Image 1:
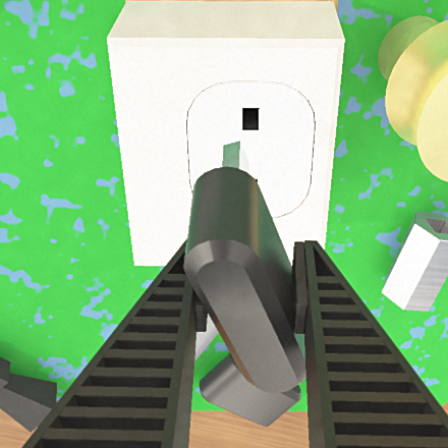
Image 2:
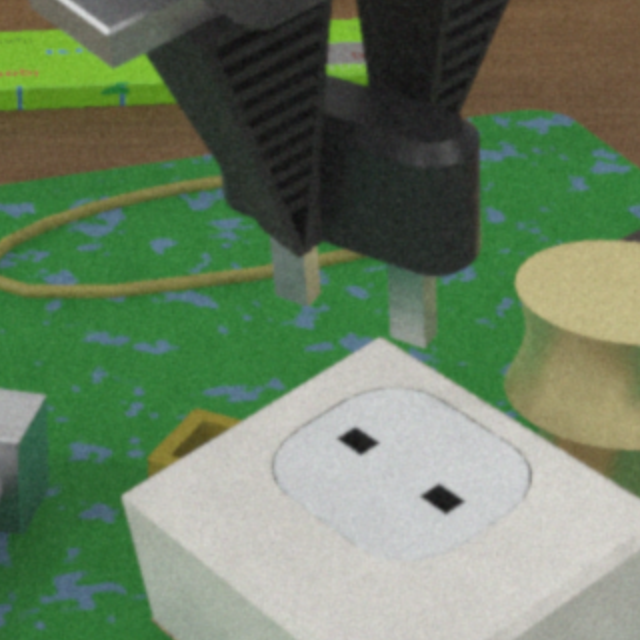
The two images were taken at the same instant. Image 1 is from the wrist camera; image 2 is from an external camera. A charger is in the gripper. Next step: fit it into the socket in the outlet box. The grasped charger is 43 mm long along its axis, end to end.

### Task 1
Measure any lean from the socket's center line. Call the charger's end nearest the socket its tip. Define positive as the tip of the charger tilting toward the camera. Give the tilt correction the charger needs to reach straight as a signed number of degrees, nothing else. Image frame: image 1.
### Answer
-6
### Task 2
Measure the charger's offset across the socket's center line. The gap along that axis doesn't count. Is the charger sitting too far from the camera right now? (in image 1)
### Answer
No
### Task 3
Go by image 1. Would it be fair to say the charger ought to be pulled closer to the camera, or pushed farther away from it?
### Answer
pushed
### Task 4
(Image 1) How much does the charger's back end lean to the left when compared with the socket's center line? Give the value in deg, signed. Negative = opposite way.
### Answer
0
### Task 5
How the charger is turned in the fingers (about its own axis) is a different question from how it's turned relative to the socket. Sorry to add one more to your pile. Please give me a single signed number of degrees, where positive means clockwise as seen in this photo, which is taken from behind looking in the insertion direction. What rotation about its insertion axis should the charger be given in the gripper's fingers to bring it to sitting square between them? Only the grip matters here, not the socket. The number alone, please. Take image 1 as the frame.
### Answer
19
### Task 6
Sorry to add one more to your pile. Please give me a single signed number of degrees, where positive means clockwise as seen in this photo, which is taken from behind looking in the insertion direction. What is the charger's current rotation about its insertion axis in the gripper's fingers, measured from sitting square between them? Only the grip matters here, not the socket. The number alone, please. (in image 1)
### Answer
-19
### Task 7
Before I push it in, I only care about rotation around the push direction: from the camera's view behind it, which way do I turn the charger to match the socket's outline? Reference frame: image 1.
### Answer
Clockwise
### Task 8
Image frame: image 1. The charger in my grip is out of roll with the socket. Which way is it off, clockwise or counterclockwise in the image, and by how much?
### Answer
Counterclockwise, by 19°.
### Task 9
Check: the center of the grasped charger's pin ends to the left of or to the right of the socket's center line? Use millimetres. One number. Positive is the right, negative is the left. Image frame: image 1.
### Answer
0.5
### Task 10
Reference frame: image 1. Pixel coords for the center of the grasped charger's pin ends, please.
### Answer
[251, 189]
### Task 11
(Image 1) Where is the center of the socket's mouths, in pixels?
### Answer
[250, 154]
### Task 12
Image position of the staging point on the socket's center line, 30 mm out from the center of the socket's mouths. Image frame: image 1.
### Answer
[249, 216]
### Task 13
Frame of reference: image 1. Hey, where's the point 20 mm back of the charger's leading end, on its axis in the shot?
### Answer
[251, 247]
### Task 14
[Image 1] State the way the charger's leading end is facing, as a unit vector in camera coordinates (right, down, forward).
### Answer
[0.02, -0.66, 0.75]
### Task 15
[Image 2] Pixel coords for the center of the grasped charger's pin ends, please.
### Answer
[355, 316]
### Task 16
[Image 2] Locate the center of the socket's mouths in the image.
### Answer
[399, 469]
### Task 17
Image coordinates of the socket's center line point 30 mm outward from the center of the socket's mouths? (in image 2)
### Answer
[380, 329]
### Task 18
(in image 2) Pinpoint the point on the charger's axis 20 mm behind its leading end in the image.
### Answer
[349, 220]
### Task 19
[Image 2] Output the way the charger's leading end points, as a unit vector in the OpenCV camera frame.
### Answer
[0.09, 0.70, 0.71]
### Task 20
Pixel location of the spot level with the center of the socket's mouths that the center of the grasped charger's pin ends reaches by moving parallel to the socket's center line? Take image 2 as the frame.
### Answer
[375, 449]
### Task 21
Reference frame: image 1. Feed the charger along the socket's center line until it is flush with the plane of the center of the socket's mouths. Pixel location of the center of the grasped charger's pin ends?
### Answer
[252, 132]
